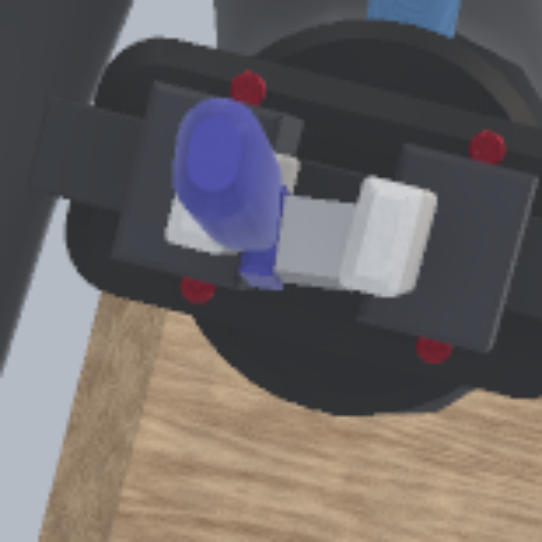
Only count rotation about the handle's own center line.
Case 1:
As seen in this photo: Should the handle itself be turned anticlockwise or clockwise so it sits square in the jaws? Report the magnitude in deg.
7° clockwise

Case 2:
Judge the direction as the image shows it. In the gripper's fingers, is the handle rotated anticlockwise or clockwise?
anticlockwise
